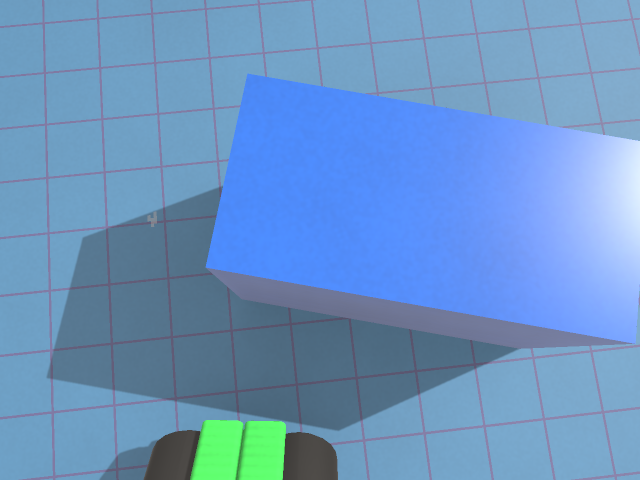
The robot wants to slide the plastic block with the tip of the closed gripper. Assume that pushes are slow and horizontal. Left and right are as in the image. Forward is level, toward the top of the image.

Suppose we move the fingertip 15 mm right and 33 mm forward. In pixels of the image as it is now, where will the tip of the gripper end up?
(334, 264)

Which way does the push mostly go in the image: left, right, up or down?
up

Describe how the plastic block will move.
It slides, and turns clockwise by about 15° (seen from above).

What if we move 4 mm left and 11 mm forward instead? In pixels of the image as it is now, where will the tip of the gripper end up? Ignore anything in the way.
(227, 395)
